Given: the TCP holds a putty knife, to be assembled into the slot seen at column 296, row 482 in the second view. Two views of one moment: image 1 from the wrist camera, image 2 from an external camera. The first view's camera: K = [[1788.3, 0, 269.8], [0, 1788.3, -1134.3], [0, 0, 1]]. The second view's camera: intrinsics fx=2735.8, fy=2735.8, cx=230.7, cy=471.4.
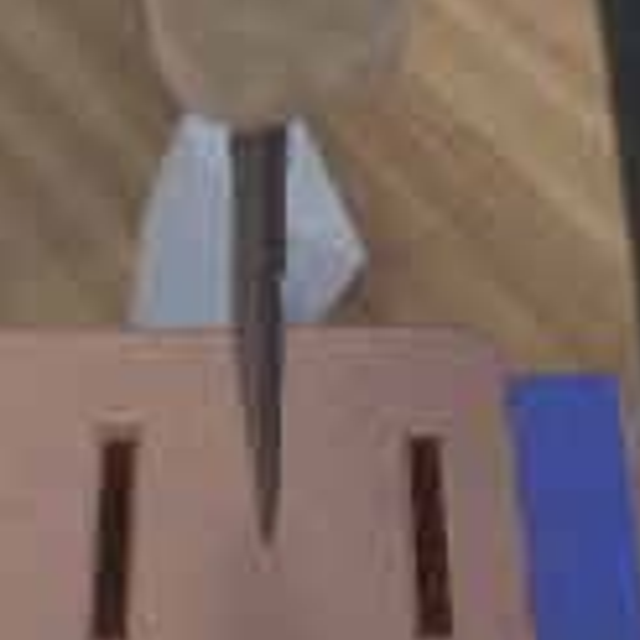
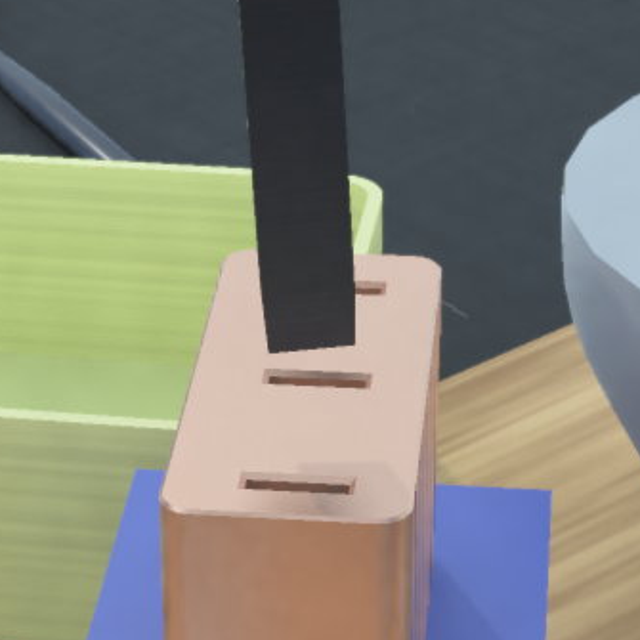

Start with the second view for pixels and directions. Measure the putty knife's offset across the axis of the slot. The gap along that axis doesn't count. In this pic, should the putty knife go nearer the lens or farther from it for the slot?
Nearer
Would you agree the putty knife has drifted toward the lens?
No
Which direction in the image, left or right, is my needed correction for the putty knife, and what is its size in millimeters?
Left, 2 mm
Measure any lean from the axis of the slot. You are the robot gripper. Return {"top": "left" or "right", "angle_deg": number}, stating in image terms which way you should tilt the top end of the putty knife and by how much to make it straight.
{"top": "right", "angle_deg": 3}
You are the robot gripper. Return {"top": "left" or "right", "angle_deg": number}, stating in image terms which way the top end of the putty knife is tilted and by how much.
{"top": "left", "angle_deg": 3}
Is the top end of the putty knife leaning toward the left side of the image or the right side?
Left side
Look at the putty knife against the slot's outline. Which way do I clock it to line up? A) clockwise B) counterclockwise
A
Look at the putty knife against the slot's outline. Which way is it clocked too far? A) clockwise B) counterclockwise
B
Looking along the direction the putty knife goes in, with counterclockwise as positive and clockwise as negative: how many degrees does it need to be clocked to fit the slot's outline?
-11°
